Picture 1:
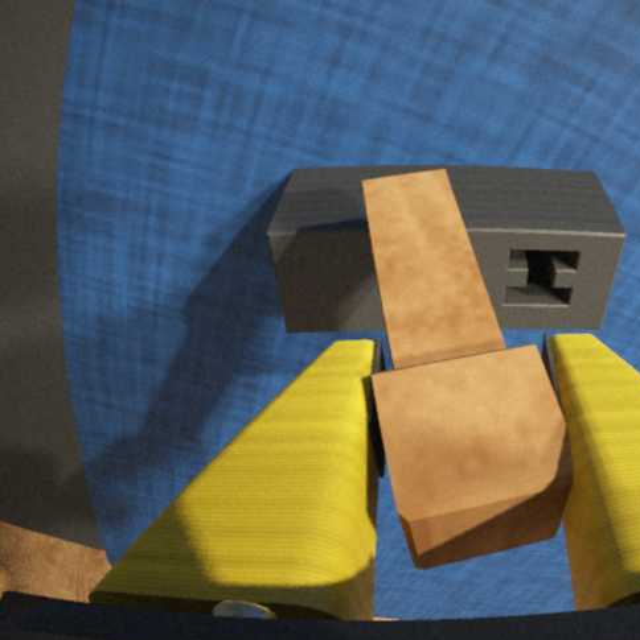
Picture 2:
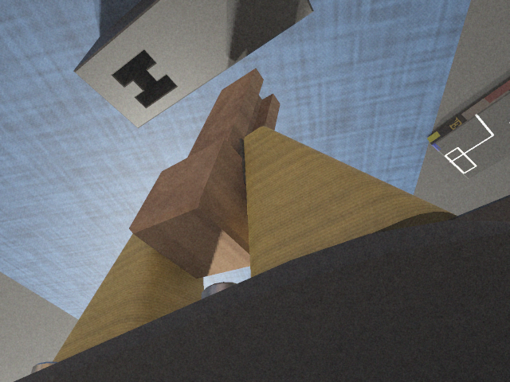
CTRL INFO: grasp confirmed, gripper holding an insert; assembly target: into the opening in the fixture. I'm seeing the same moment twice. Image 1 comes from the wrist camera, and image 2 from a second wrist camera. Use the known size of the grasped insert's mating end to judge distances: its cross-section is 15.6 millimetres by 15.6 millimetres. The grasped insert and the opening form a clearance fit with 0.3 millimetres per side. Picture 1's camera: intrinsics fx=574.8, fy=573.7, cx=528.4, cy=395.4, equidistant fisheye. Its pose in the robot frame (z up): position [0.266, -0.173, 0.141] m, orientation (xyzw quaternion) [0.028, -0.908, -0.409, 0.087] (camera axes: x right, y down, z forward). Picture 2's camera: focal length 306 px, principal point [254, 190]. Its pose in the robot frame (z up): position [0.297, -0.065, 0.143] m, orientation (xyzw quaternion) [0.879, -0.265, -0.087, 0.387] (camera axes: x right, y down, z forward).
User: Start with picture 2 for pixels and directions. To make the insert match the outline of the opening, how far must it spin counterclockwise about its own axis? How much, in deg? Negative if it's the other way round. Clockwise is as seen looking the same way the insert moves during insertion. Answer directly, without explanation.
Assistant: -3
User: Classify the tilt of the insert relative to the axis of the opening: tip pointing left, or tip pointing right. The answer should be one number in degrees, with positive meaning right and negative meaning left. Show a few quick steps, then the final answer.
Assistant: Tip at [251, 96]
50 mm back along its center line: [217, 191]
If it were straight, that would be at [260, 196]
The difference has a component of 41.7 px left
At about 3.85 px/mm, that's 41.7 / 3.85 = 10.8 mm
Its rear end leans asin(10.8 / 50) = 12° that way, so its tip points right
Answer: 12
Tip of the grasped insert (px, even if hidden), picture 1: [405, 204]
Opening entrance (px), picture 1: [540, 279]
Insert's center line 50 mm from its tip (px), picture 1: [459, 418]
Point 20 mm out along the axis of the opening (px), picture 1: [554, 335]
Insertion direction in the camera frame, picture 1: [-0.13, -0.75, 0.65]
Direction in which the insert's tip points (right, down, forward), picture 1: [-0.29, -0.81, 0.50]
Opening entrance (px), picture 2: [145, 80]
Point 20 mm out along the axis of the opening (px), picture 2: [133, 110]
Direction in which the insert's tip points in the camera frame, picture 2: [0.17, -0.70, 0.69]
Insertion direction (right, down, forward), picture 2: [-0.05, -0.73, 0.68]
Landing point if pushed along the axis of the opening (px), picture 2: [250, 86]
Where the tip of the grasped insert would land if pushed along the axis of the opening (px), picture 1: [406, 188]
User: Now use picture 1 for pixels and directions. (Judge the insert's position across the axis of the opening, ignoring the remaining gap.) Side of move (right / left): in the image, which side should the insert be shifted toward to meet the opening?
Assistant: Right
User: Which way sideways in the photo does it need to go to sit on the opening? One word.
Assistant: right
